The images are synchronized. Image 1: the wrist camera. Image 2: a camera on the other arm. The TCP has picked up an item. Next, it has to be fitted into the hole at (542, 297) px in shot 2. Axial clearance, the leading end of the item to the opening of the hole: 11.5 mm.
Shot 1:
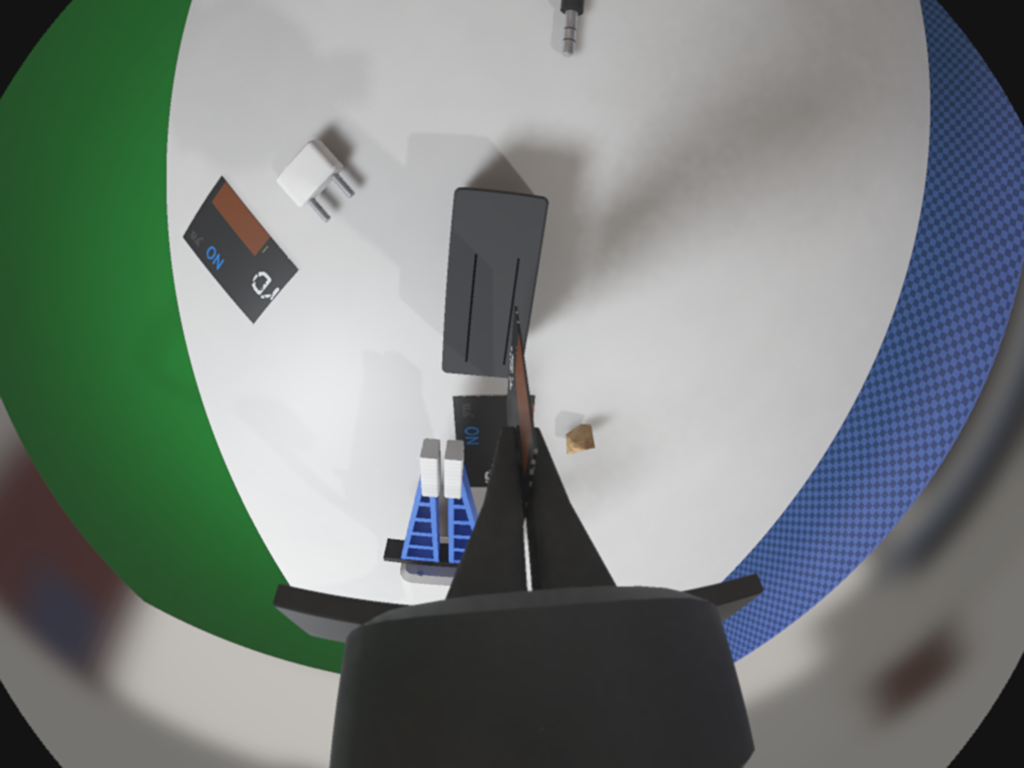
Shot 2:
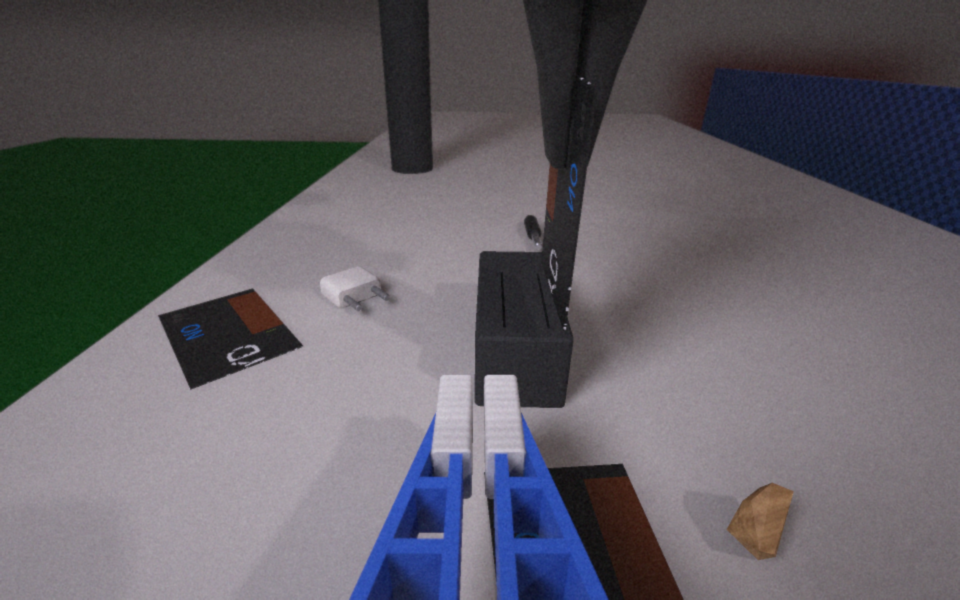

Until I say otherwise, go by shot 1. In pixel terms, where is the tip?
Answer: [511, 356]
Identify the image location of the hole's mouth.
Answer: [510, 314]
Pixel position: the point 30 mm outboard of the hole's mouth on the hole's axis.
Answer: [515, 339]
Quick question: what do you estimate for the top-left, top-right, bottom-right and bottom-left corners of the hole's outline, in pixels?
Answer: [517, 260], [519, 260], [505, 363], [503, 363]
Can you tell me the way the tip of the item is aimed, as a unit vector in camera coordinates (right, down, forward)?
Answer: [-0.03, -0.59, 0.81]
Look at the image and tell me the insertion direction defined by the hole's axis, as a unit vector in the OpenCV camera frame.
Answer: [-0.05, -0.52, 0.85]
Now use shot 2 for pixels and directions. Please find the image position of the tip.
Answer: [551, 293]
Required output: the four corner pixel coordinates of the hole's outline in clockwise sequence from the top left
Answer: [536, 273], [538, 273], [550, 327], [547, 327]
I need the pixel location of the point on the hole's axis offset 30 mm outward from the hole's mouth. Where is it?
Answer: [547, 238]
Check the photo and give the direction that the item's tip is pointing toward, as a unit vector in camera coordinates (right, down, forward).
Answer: [0.00, 0.83, 0.55]
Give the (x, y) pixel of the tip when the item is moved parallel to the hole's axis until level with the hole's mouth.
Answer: [549, 315]
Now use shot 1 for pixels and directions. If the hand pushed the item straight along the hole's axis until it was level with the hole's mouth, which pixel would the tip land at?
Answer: [509, 346]
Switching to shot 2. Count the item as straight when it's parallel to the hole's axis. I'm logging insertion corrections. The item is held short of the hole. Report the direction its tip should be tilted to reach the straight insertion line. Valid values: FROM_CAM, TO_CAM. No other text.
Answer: TO_CAM
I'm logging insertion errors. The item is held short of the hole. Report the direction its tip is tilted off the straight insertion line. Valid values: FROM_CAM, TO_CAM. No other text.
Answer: FROM_CAM
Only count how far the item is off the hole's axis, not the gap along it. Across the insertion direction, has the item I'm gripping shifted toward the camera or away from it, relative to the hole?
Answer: It has shifted toward the camera.
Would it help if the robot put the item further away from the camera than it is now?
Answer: Yes
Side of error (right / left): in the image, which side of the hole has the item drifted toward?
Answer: Right
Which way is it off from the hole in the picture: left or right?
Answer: Right
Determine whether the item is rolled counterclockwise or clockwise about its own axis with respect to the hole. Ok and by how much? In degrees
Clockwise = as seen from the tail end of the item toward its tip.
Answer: 3.7° counterclockwise
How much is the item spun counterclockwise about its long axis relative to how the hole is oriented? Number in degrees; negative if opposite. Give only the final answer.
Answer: 3.7
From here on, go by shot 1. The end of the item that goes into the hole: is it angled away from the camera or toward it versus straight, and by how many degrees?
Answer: Toward the camera, 4.3°
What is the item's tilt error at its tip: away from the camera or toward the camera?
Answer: The tip is off by 4.3° toward the camera.
